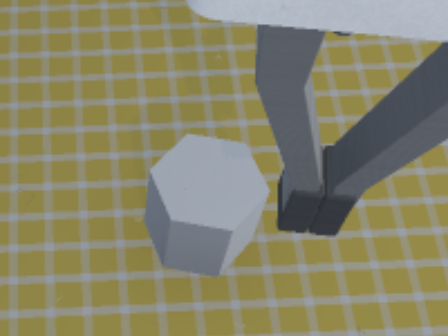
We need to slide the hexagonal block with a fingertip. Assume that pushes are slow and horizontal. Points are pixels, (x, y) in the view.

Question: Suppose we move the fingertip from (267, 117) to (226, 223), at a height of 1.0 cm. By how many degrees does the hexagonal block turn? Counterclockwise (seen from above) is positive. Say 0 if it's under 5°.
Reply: -18
